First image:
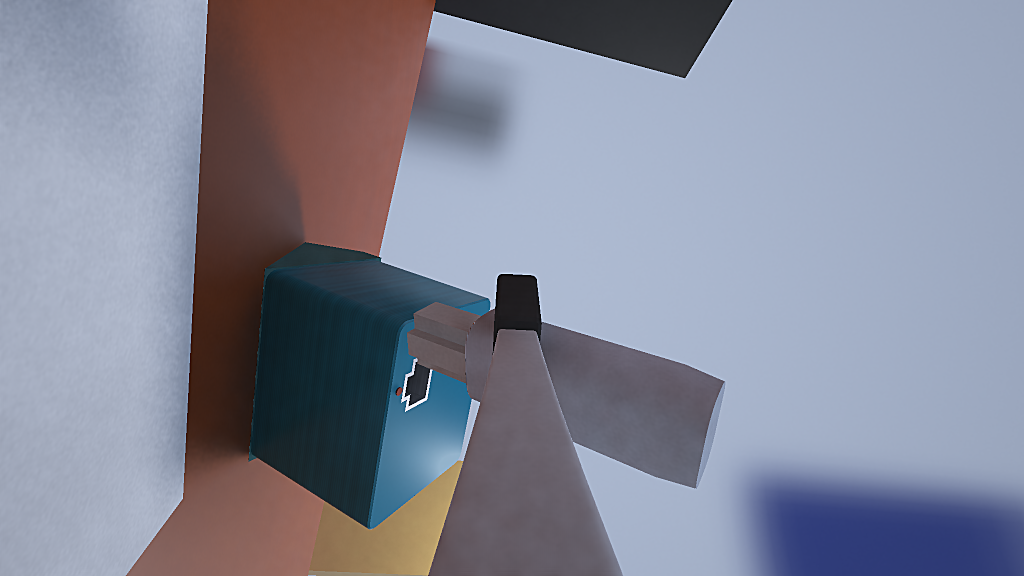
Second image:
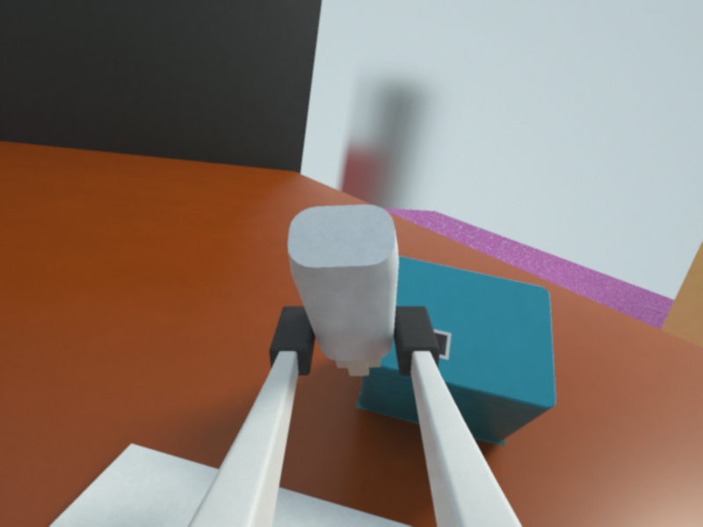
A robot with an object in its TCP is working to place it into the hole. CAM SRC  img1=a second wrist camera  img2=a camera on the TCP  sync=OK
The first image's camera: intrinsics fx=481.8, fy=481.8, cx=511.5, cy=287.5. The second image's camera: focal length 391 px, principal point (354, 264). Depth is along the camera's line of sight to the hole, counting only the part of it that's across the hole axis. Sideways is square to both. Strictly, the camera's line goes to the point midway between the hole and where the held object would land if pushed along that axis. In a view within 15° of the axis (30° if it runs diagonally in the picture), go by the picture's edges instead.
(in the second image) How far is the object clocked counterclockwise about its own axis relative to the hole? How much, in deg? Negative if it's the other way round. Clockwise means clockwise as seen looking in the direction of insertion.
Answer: 14
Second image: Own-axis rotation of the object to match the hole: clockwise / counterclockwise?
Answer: Clockwise
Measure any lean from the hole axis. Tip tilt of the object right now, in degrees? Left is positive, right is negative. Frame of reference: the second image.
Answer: -4°
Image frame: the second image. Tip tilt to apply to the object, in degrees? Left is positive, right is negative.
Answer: +4°
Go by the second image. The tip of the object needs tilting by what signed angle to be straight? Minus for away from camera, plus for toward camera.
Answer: +6°
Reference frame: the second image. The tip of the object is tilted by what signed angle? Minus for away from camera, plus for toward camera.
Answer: -6°
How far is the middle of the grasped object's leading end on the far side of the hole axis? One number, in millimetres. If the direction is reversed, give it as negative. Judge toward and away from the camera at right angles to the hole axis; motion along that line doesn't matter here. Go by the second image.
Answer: -14.8
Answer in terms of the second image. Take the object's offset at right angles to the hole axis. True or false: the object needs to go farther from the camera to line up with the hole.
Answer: True
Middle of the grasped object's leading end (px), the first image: (425, 332)
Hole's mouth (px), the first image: (420, 380)
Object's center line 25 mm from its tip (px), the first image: (528, 369)
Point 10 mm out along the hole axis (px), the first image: (453, 395)
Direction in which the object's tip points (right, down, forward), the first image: [-0.84, -0.22, 0.50]
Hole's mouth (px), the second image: (427, 340)
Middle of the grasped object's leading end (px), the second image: (359, 356)
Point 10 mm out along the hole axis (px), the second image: (433, 325)
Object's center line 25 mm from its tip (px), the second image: (353, 319)
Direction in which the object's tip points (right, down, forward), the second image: [0.06, 0.52, 0.85]
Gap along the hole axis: 8.2 mm
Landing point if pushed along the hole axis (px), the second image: (357, 367)
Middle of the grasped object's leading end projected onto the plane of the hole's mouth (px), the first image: (395, 320)
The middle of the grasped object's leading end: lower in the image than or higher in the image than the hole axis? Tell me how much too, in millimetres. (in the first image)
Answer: 10.3 mm higher
